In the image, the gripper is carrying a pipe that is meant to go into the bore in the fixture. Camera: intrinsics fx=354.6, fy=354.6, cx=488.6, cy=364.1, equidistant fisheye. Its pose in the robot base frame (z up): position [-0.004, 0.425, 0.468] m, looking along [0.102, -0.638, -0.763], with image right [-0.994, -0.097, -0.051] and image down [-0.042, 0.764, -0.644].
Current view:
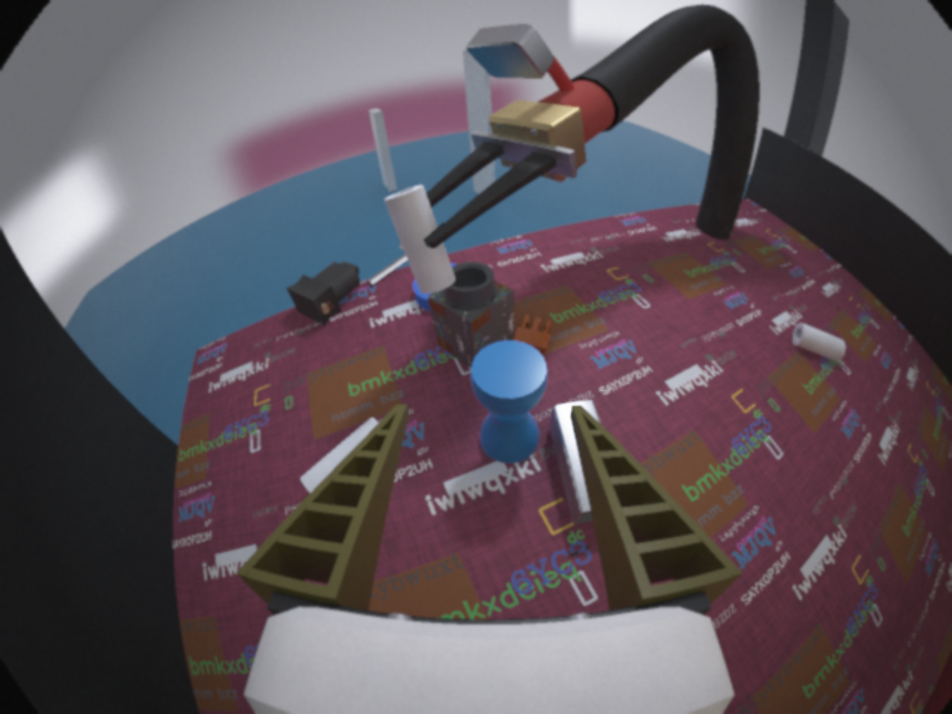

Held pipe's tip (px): [437, 284]
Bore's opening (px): [468, 275]
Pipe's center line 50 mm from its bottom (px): [413, 219]
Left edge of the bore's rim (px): [450, 278]
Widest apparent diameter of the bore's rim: 36 px
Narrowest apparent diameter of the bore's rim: 20 px
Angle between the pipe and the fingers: 74°
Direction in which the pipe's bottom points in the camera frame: [0.27, 0.77, 0.58]
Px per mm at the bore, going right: 1.3
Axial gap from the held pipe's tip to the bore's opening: 8.7 mm
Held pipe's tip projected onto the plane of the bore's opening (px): [439, 293]
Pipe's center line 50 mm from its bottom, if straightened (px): [426, 222]
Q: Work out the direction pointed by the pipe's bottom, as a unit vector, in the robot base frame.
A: [-0.24, 0.20, -0.95]
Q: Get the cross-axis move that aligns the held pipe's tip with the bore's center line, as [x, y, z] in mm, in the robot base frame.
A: [-18.1, -22.9, 0.0]
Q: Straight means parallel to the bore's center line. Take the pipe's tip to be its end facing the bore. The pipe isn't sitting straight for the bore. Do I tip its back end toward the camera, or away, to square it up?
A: Toward
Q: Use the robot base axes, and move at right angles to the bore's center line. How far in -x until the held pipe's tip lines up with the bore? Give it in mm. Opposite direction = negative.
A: 18.1
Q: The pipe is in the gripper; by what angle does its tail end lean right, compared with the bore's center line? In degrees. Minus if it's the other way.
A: -10
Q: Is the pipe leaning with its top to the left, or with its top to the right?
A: Top to the left
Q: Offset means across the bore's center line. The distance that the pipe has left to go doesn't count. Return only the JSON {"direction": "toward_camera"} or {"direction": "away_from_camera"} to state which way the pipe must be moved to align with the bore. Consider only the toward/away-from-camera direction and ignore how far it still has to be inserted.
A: {"direction": "away_from_camera"}
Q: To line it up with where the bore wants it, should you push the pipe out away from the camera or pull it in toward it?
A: Push out
